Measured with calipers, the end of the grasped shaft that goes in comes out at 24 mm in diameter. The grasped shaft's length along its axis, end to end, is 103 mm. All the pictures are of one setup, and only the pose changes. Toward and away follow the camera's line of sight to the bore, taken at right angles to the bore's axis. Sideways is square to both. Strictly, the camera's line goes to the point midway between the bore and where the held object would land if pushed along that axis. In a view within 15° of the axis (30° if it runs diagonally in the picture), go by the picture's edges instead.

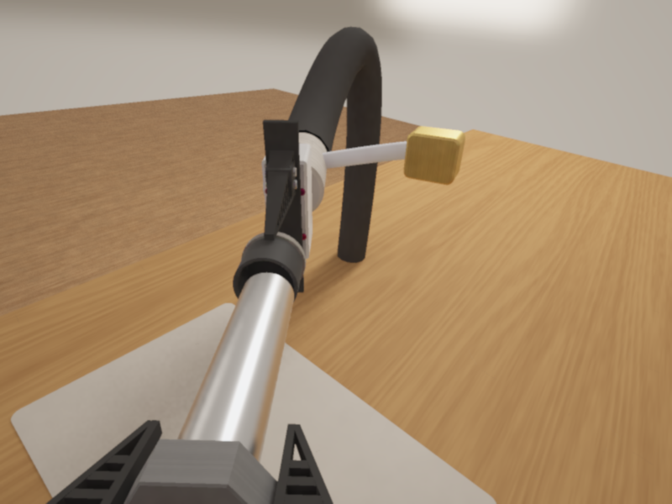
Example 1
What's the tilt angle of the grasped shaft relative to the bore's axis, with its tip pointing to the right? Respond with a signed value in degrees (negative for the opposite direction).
0
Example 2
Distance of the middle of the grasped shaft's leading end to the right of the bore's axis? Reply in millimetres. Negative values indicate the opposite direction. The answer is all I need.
2.6
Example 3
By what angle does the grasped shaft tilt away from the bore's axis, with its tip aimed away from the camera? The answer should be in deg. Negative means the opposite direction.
0
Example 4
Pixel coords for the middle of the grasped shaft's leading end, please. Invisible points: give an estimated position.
(268,295)
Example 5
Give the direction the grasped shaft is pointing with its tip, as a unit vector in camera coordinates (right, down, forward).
[0.02, -0.44, 0.90]

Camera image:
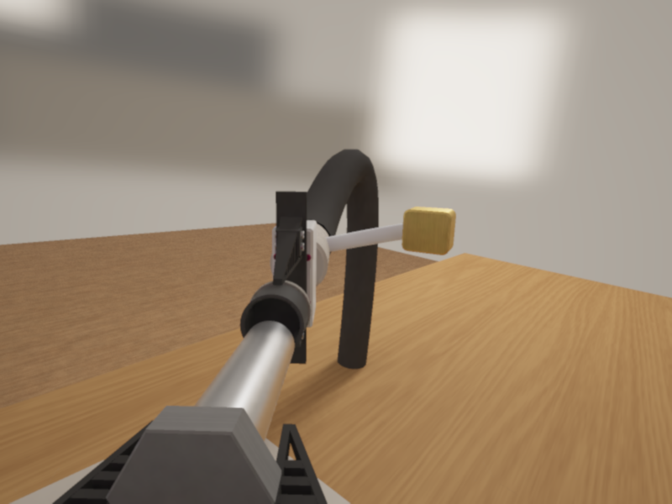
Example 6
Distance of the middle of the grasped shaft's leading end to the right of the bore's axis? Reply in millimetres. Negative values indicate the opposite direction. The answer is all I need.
3.4
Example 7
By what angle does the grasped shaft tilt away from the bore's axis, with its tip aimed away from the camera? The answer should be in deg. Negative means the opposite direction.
1
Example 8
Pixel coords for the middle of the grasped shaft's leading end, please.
(269,345)
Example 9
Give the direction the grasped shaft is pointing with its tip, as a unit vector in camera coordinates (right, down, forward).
[0.01, -0.11, 0.99]

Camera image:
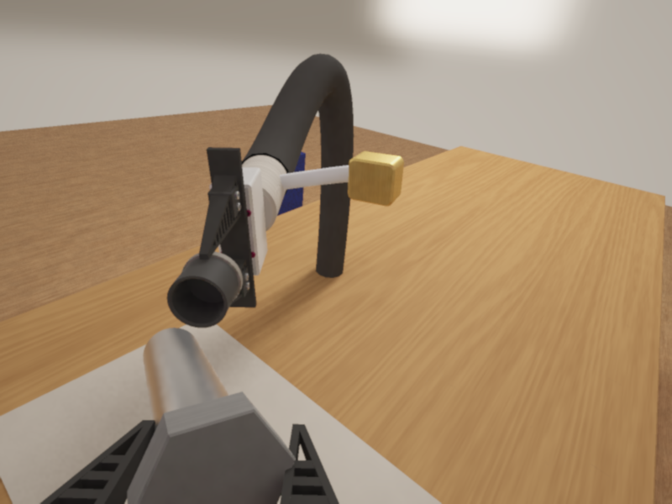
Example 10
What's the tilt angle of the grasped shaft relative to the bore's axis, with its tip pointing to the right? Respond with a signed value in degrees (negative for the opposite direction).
-14
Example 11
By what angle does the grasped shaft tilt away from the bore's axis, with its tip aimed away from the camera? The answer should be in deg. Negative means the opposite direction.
31
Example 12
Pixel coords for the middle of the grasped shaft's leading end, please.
(171,353)
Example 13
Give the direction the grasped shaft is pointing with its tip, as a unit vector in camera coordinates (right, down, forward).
[-0.47, -0.09, 0.88]

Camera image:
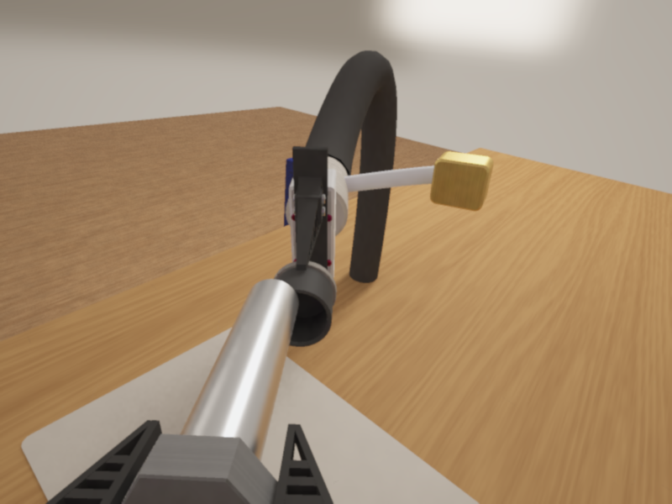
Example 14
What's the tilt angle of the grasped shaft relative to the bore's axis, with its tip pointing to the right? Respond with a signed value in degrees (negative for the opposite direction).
1
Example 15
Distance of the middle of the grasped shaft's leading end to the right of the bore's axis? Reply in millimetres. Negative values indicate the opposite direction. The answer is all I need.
-13.5
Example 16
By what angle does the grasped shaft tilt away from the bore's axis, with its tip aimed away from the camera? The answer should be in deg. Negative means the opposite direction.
0
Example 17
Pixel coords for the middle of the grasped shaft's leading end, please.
(273,301)
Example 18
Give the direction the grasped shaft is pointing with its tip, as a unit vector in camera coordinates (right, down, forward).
[0.04, -0.40, 0.92]
